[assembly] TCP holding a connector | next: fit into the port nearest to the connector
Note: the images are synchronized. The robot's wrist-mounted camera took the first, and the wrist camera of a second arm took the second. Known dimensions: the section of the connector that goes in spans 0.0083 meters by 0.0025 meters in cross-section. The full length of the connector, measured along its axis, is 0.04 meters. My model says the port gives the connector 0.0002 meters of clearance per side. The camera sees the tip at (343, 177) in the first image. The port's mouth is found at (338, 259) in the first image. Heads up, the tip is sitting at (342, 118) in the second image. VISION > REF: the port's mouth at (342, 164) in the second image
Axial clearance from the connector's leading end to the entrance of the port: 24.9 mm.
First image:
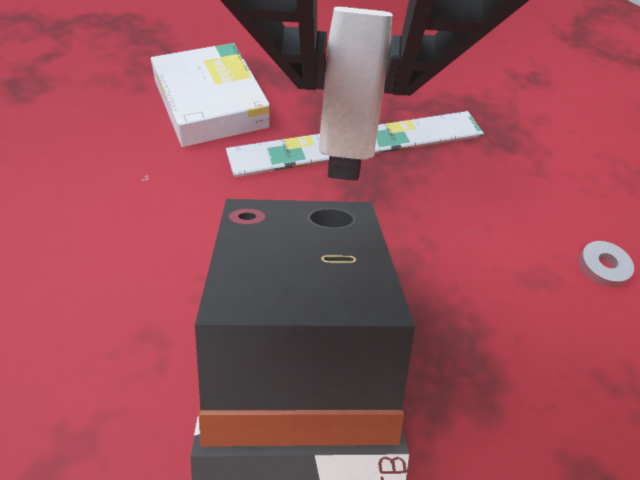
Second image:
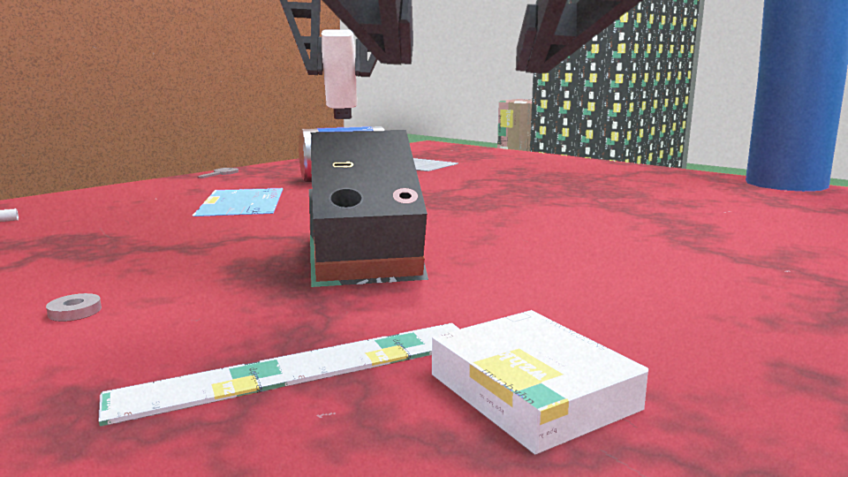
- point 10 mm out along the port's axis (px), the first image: (341, 227)
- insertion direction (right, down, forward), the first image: [-0.05, 0.89, 0.46]
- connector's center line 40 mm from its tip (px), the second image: (337, 33)
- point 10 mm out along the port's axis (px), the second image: (342, 147)
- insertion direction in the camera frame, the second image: [-0.06, 0.76, 0.65]
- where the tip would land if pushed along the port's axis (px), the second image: (343, 163)
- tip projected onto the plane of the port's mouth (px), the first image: (336, 261)

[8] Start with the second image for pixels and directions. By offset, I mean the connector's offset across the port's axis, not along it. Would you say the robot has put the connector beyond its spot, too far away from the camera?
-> Yes

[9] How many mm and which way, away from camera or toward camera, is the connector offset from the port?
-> 1 mm away from the camera.

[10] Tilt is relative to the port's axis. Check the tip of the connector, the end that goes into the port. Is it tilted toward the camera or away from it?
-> Toward the camera

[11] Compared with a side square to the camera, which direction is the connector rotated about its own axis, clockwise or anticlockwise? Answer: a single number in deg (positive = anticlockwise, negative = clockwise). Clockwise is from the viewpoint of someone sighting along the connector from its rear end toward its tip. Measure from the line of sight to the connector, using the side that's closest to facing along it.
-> -5

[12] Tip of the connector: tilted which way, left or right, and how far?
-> 2° to the right

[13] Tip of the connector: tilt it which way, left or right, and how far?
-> 2° to the left

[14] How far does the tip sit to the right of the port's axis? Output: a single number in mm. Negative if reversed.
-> 1

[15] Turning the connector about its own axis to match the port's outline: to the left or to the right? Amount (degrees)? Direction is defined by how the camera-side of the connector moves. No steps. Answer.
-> right, 6°

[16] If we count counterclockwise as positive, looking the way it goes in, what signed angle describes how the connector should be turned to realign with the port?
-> 6°
